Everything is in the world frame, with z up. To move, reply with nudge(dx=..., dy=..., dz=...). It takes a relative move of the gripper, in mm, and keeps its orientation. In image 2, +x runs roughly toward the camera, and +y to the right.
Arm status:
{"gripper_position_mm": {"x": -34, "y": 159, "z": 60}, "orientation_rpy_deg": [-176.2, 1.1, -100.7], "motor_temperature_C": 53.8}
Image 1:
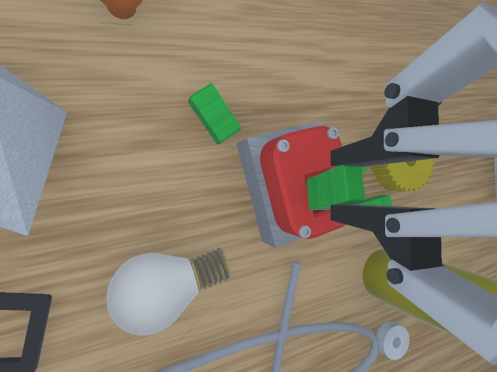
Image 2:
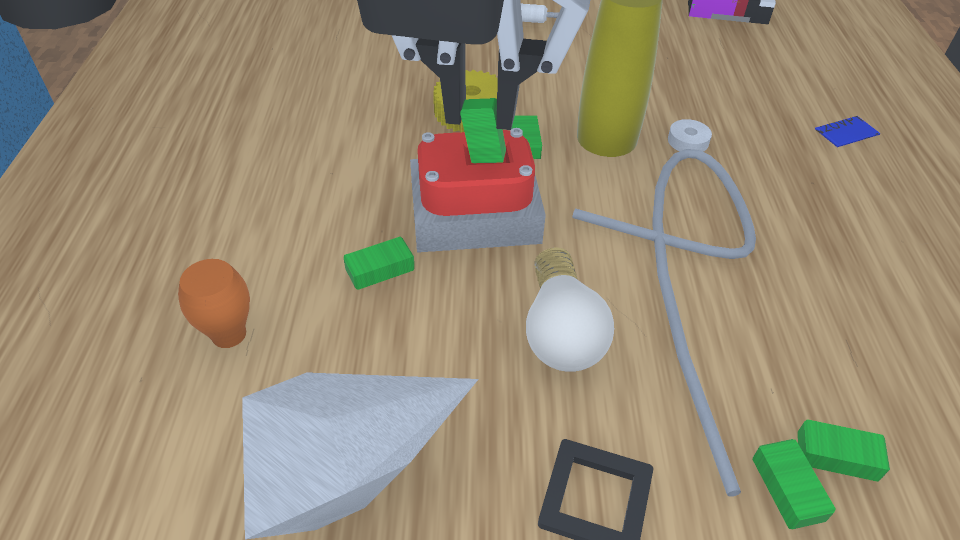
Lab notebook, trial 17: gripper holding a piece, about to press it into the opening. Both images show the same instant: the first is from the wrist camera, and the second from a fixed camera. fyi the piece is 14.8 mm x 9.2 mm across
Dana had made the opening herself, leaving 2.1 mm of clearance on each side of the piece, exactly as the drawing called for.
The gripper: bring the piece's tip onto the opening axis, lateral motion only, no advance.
nudge(dx=-5, dy=0, dz=0)

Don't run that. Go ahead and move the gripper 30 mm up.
nudge(dx=0, dy=0, dz=30)
